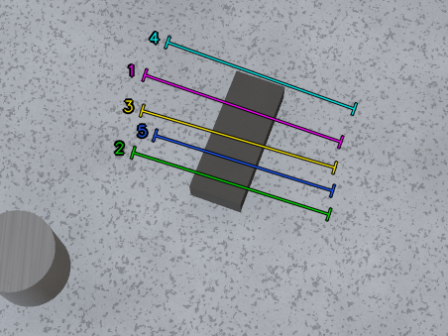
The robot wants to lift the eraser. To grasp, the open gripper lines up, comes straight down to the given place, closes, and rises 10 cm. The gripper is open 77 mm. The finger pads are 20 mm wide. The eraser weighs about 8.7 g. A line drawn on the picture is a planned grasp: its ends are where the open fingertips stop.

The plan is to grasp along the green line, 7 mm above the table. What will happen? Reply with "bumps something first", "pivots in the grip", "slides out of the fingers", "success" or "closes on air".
success
